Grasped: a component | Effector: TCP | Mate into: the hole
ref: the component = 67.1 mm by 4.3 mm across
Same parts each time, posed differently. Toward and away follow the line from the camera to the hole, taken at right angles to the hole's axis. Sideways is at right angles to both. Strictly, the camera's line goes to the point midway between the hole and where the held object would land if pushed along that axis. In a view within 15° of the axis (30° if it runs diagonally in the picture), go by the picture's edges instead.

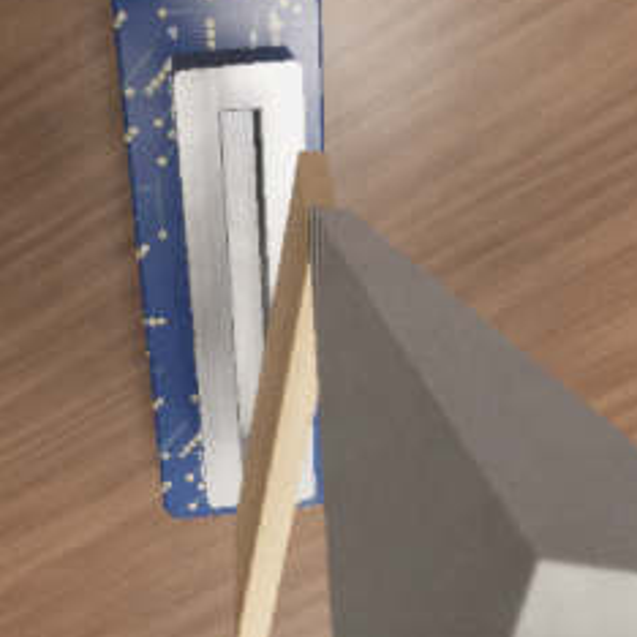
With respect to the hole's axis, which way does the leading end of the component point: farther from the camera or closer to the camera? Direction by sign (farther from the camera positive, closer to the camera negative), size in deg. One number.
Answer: -5

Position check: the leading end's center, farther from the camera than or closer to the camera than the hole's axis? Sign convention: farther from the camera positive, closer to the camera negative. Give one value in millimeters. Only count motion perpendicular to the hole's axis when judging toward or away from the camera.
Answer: -2
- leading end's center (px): [276, 351]

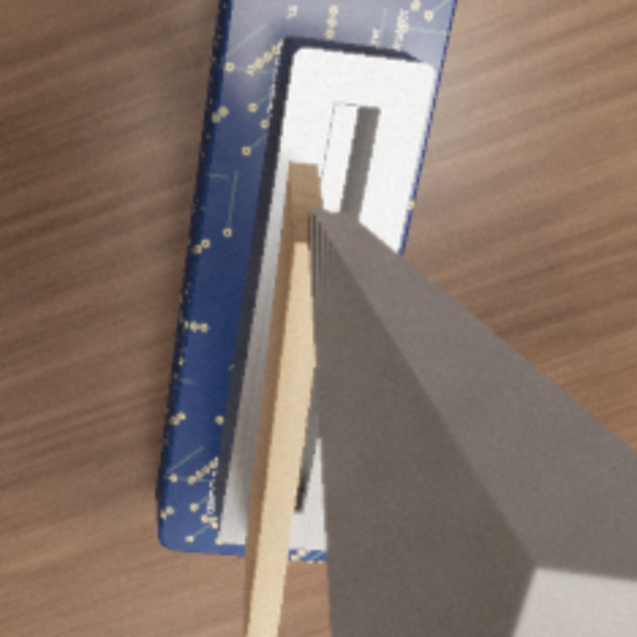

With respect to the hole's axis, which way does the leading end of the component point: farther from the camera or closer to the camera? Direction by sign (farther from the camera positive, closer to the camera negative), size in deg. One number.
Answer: 0

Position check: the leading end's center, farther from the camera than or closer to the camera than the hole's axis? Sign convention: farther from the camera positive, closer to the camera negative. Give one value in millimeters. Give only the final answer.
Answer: 3
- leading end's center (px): [278, 367]

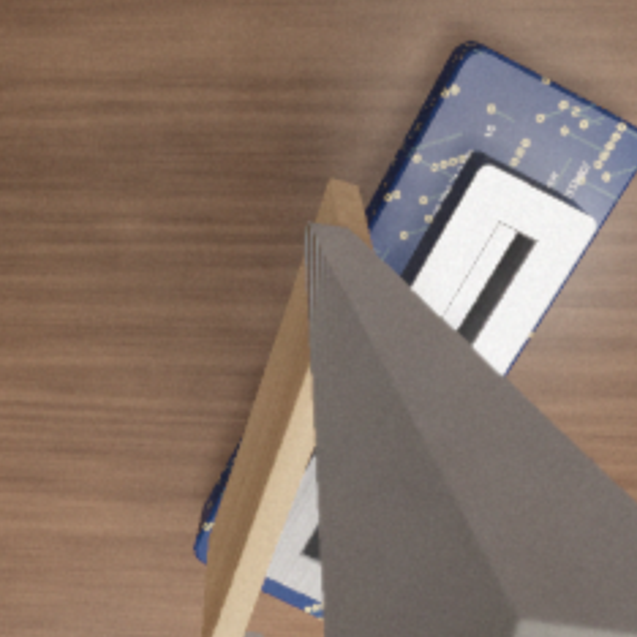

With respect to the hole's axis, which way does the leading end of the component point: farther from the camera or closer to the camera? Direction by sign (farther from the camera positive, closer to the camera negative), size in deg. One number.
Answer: -6

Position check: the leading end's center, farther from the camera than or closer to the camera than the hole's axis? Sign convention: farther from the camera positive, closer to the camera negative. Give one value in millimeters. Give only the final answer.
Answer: -12
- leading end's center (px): [276, 376]

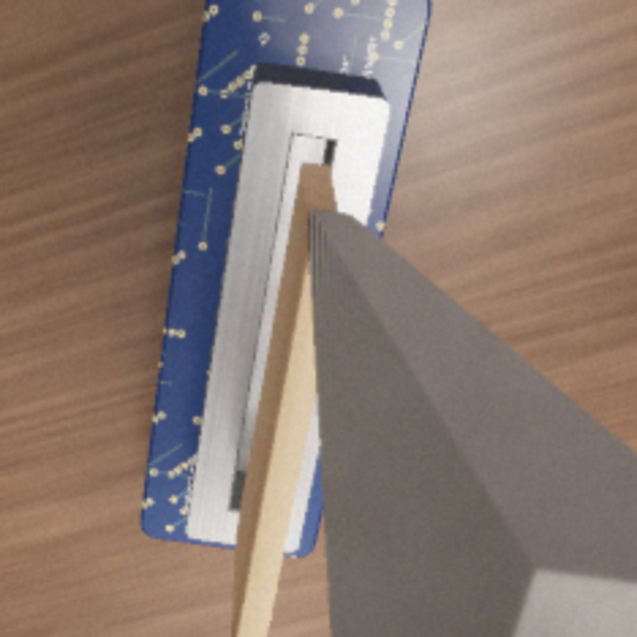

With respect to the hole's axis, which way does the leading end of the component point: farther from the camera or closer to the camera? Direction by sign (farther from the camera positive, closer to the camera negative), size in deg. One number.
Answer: 0

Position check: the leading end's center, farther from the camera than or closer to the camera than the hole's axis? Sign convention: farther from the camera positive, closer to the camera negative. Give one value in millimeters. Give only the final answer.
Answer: 0
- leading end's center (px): [278, 367]

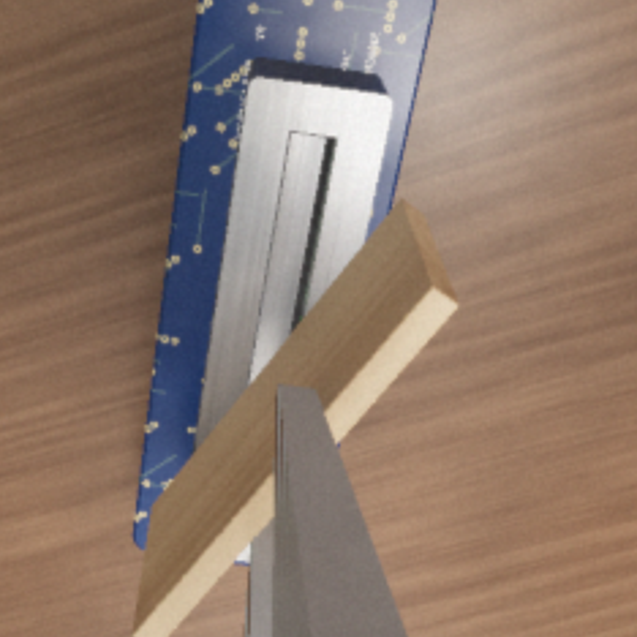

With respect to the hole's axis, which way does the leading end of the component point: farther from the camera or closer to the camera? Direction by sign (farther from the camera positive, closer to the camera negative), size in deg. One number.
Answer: 0

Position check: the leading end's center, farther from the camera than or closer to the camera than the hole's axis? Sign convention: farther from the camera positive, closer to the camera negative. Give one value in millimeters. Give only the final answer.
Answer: 3
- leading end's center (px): [277, 369]
